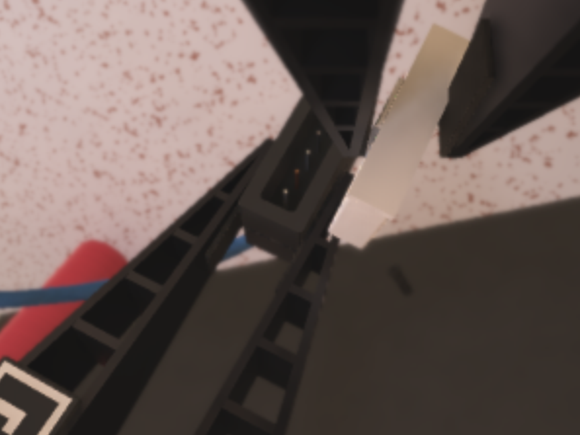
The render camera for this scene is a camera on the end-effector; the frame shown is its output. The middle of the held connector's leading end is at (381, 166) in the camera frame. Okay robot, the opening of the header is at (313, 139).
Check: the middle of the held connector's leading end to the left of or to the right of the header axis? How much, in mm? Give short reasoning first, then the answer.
Leading end at (381, 166), header at (313, 139)
Gap along the axis ≈ 7.5 mm
Pushed straight in, it lands at (377, 181)
Its miss has a component of 69.1 px to the right
Scale that way ≈ 4.2 px/mm
Offset = 69.1 / 4.2 = 16.5 mm
Final answer: Right, 16.5 mm

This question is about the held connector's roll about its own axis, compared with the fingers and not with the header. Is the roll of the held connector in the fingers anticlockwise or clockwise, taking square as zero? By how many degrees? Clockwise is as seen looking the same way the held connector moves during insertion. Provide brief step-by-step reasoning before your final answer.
Across its leading end, its midline runs from (364, 158) to (398, 175)
Square in the fingers, that would run from (362, 165) to (399, 167)
So it's rolled about 25° clockwise
Final answer: Clockwise, 25°

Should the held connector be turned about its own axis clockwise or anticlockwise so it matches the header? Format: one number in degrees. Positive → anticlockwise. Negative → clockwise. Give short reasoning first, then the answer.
Across its leading end, its midline runs from (364, 158) to (398, 175)
Matched to the header, that would run from (364, 157) to (398, 175)
So it's rolled about 0°
Final answer: 0

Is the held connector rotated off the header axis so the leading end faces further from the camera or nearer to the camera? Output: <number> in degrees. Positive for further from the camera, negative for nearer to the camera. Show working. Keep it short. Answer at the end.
Leading end at (381, 166)
20 mm back along its center line: (405, 129)
If it were straight, that would be at (393, 118)
The difference has a component of 9.0 px nearer to the camera
At about 4.29 px/mm, that's 9.0 / 4.29 = 2.1 mm
Its rear end leans asin(2.1 / 20) = 6° that way, so its leading end points further from the camera
Final answer: 6

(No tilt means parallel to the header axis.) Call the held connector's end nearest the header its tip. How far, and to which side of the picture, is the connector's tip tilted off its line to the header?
7° to the left

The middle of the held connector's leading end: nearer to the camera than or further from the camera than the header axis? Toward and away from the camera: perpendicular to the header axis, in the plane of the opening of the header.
Nearer

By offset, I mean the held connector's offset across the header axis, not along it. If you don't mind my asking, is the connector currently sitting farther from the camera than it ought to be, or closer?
closer

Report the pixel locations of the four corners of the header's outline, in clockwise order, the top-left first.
(331, 73), (363, 86), (293, 213), (258, 197)

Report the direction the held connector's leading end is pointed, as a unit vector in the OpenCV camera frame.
[-0.12, 0.37, 0.92]

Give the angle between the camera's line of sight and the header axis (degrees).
31°
